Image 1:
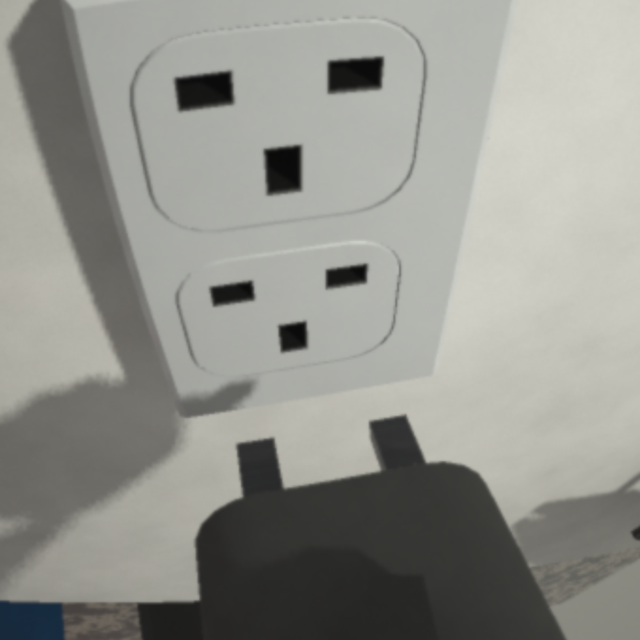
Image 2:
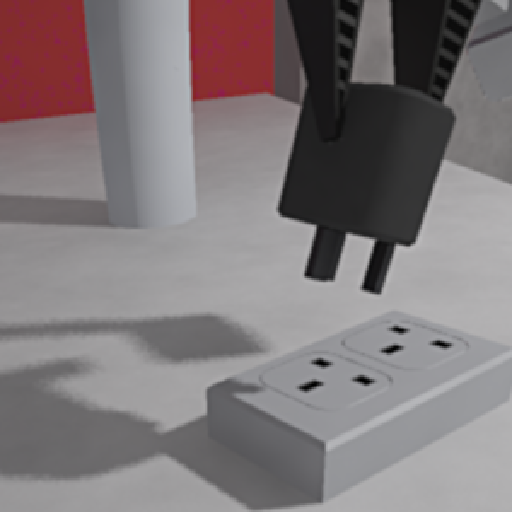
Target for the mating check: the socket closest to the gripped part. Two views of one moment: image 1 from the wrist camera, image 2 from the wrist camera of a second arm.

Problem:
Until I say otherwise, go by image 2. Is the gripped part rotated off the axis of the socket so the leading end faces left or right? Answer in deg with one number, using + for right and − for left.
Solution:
-14
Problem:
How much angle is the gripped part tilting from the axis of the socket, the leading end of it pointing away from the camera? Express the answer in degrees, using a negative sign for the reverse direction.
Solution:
-16
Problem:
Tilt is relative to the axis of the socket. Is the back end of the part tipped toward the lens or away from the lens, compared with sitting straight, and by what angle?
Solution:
Away from the lens, 16°
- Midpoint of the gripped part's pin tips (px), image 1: (327, 476)
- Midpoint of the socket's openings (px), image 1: (291, 315)
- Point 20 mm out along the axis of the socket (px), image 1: (310, 400)
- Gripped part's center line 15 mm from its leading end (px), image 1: (344, 541)
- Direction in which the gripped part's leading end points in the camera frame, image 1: [-0.29, -0.50, 0.81]
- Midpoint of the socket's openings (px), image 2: (324, 379)
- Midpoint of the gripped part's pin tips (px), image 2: (329, 282)
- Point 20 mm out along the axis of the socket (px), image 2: (327, 327)
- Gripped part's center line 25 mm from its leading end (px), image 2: (351, 202)
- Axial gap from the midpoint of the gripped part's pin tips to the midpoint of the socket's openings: 36 mm
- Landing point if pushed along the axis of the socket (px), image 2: (324, 379)
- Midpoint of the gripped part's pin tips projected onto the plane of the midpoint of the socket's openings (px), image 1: (291, 315)
